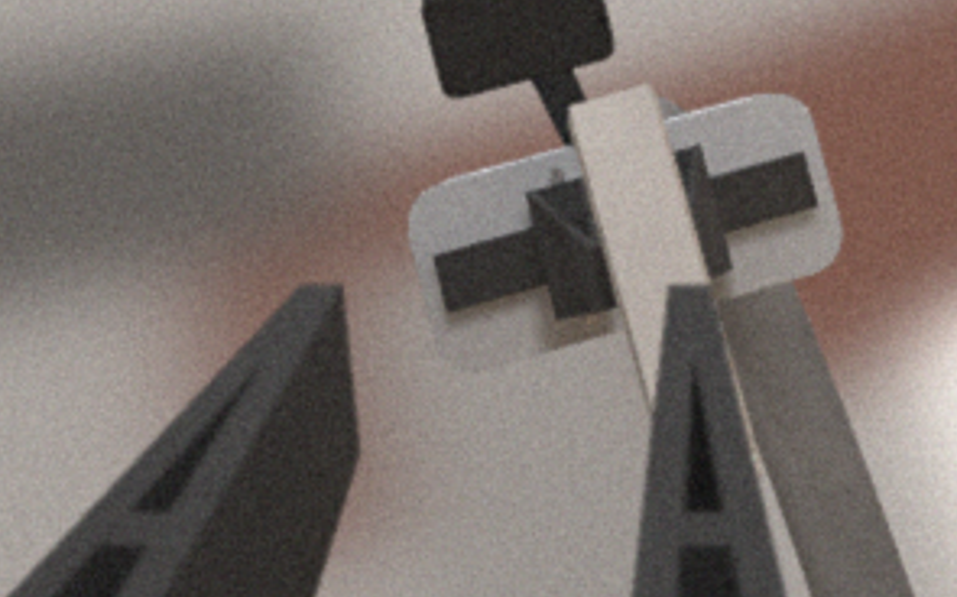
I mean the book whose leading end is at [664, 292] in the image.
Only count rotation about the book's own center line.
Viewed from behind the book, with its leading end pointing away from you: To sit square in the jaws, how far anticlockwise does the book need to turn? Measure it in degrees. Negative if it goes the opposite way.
1

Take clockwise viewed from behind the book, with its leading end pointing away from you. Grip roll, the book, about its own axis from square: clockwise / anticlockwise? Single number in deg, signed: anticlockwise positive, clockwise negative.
-1

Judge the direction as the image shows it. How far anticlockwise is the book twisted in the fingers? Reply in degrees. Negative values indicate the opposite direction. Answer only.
1
